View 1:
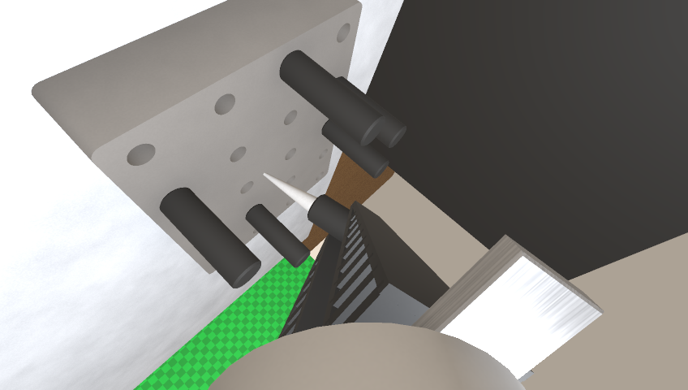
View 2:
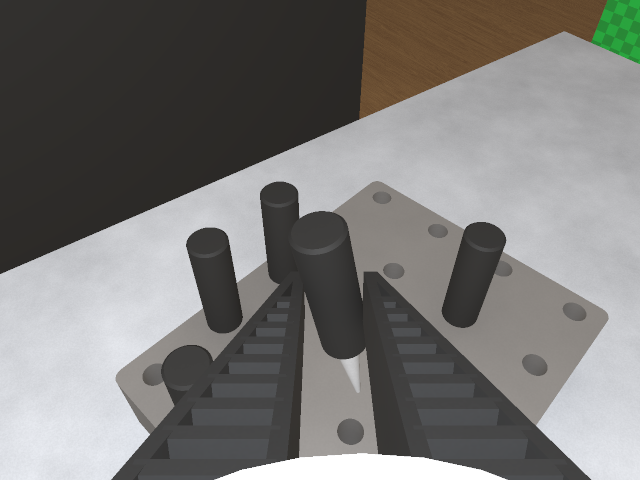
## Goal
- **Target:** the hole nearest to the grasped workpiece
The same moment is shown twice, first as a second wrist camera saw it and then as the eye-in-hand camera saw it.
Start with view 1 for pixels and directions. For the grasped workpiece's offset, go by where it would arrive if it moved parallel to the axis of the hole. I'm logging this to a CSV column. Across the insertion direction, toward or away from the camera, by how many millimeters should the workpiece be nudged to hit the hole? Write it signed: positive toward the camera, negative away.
10.2
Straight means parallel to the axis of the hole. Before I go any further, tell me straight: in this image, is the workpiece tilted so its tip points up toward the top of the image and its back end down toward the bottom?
No
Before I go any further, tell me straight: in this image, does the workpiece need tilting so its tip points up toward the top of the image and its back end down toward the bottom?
Yes
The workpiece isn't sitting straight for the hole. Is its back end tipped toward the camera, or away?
Toward
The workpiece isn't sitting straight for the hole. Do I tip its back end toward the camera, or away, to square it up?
Away
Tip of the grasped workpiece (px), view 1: [264, 173]
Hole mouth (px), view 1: [238, 154]
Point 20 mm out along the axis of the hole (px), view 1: [264, 178]
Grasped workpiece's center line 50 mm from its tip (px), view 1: [339, 221]
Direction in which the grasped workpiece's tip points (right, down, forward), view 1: [-0.83, -0.51, 0.23]
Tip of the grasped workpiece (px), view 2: [358, 390]
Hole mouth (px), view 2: [350, 431]
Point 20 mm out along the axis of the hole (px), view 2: [352, 407]
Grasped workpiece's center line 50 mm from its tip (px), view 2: [338, 312]
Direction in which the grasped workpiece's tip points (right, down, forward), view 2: [0.17, 0.69, 0.71]
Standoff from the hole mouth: 13.5 mm
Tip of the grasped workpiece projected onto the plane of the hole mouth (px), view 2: [356, 406]
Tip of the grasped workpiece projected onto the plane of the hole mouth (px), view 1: [247, 158]
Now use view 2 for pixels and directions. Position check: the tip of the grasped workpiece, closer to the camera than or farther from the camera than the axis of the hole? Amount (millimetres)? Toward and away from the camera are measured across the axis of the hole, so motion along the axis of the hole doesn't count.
Farther, 10.3 mm
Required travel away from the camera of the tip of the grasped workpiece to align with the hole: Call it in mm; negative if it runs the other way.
-10.3
